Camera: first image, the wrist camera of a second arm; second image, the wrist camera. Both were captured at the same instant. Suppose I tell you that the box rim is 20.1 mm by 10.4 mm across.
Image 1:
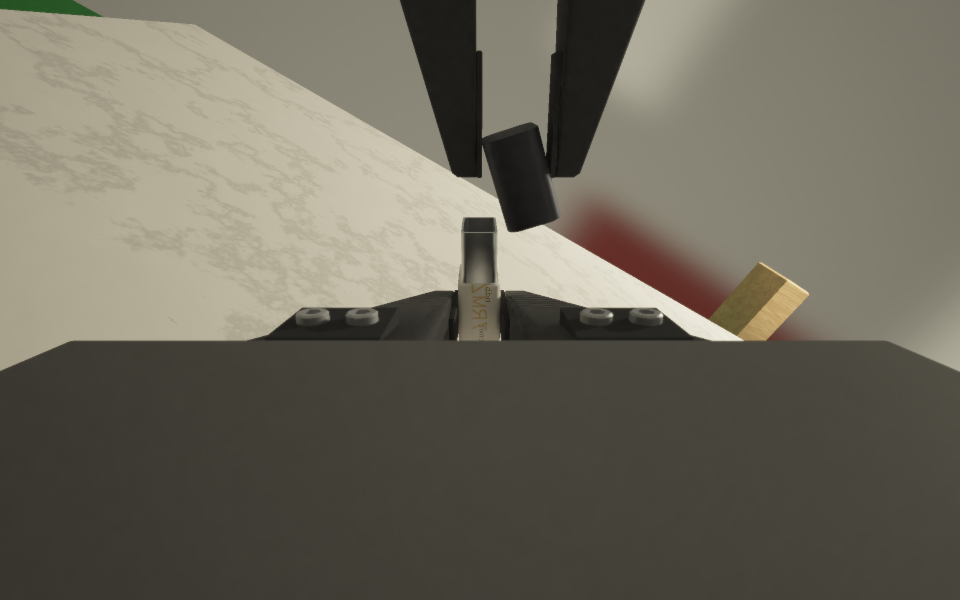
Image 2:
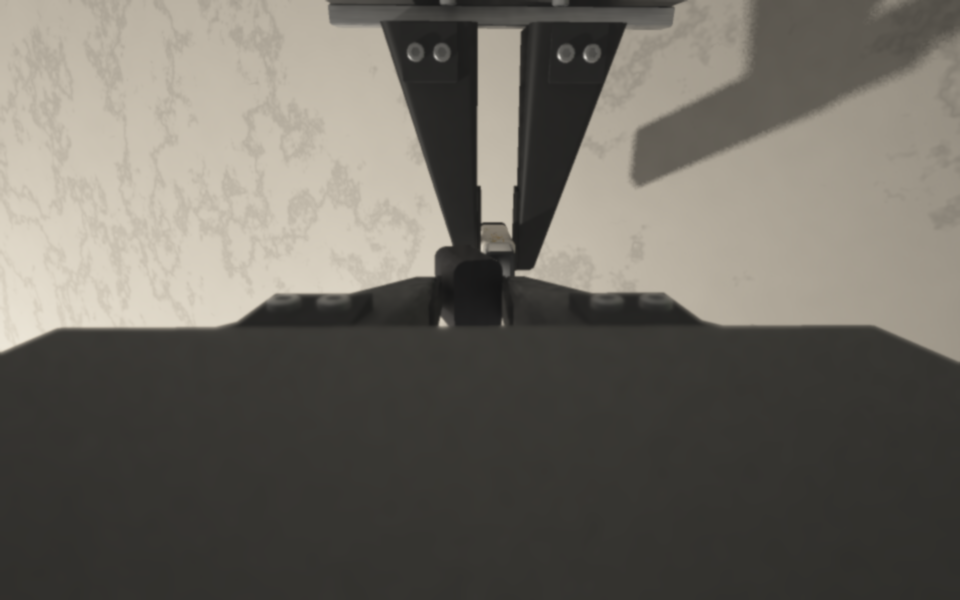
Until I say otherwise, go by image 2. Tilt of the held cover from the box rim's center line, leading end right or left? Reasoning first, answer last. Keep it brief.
Leading end at (456, 281)
20 mm back along its center line: (473, 296)
If it were straight, that would be at (454, 297)
The difference has a component of 19.2 px right
At about 3.23 px/mm, that's 19.2 / 3.23 = 5.9 mm
Its rear end leans asin(5.9 / 20) = 17° that way, so its leading end points left
Final answer: left
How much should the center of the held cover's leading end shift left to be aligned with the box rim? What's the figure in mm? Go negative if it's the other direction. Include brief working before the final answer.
Leading end at (456, 281), box rim at (500, 279)
Gap along the axis ≈ 2.4 mm
Pushed straight on, it lands at (456, 279)
Its miss has a component of 43.7 px left
Scale that way ≈ 2.83 px/mm
Offset = 43.7 / 2.83 = 15.4 mm
Final answer: -15.4
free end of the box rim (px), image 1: (479, 224)
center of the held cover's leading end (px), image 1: (531, 216)
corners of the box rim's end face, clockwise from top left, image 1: (462, 216), (495, 216), (497, 233), (460, 233)
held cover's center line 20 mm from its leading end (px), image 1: (512, 150)
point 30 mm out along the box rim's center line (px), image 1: (479, 117)
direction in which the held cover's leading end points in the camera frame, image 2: [-0.31, -0.27, 0.91]
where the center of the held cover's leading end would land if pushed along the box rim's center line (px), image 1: (530, 224)
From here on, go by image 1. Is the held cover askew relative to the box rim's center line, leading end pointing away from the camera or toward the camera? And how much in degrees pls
away, 1°
